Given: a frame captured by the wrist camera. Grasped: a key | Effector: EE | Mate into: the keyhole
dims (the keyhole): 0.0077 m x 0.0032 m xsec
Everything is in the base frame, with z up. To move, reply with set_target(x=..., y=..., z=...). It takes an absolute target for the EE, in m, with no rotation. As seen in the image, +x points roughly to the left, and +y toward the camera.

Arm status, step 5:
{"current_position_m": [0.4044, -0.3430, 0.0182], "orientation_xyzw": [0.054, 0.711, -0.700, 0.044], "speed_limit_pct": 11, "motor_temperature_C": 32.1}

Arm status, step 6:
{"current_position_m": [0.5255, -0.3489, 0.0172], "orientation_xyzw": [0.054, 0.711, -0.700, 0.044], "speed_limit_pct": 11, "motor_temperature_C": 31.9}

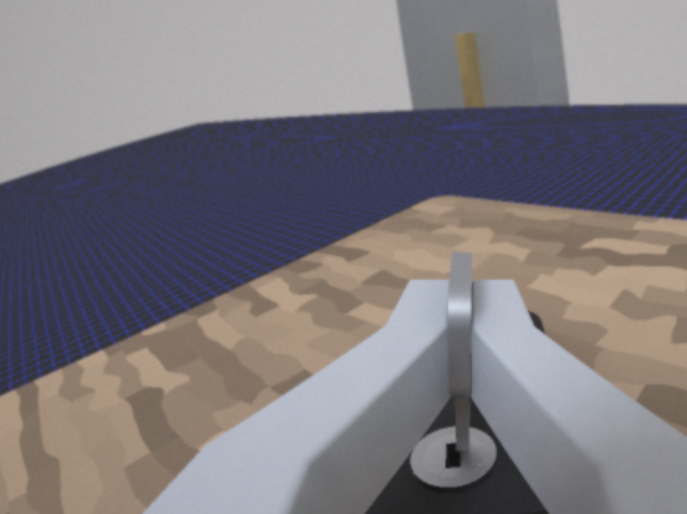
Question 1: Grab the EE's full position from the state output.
[0.5255, -0.3489, 0.0172]

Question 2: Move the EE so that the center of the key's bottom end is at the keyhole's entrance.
set_target(x=0.5277, y=-0.3473, z=0.0168)

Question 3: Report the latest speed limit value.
11%
